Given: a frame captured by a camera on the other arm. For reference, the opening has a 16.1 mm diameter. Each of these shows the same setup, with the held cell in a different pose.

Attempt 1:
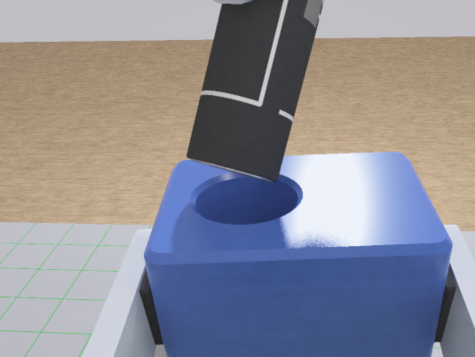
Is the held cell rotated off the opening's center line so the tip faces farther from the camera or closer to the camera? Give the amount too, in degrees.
26.3 degrees closer

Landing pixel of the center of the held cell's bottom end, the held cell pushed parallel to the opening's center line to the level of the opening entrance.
(233, 192)

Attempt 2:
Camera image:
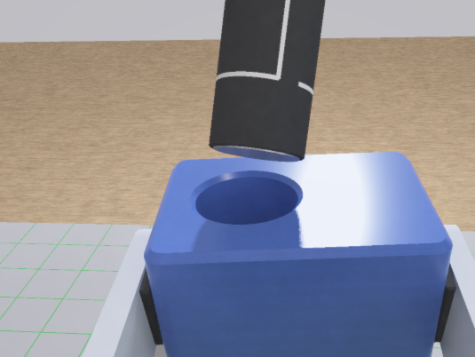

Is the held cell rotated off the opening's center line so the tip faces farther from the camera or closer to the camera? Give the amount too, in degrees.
29.4 degrees closer

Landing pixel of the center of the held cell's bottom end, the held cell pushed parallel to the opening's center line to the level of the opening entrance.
(259, 194)

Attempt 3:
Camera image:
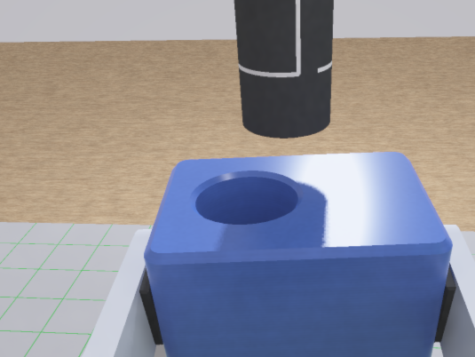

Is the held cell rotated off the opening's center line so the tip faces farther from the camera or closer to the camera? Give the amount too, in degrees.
0.1 degrees closer

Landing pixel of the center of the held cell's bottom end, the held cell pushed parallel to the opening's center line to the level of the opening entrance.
(287, 164)

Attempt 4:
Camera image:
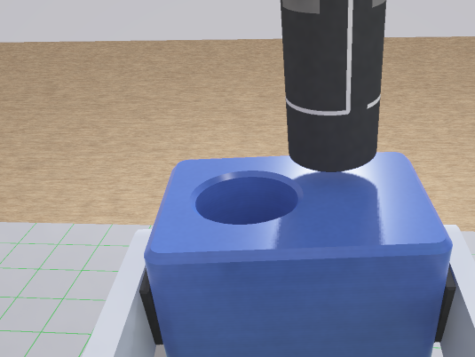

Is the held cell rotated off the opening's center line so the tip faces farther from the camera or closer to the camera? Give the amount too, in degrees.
3.7 degrees farther

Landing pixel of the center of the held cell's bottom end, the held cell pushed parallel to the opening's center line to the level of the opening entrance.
(331, 171)

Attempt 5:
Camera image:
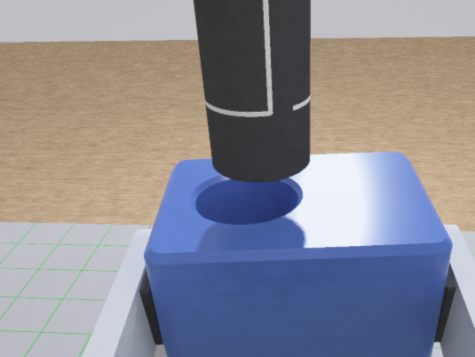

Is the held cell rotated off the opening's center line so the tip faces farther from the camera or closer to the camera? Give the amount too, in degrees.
0.0 degrees

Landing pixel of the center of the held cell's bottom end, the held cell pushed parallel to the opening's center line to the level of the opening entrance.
(263, 199)

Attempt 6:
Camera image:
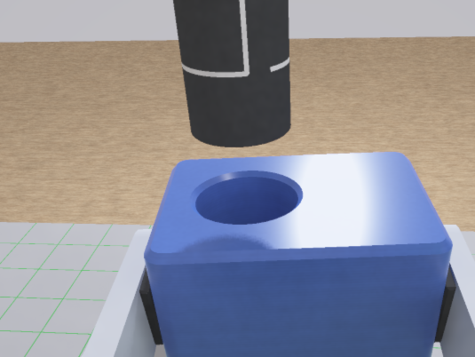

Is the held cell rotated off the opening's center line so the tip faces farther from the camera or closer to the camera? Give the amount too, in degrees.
0.0 degrees

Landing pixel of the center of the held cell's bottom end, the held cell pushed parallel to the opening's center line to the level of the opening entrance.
(246, 195)

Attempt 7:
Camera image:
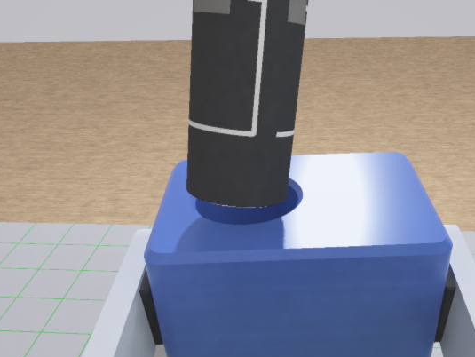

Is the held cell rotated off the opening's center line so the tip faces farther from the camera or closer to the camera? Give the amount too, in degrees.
12.8 degrees closer

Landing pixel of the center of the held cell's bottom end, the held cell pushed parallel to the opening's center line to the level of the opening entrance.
(238, 214)

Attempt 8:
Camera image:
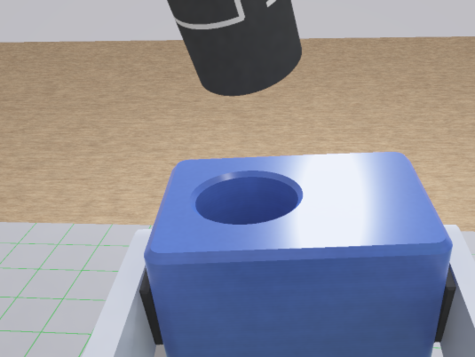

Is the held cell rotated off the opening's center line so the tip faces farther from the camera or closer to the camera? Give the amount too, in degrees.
15.6 degrees farther

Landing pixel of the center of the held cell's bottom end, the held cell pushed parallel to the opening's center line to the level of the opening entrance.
(258, 193)
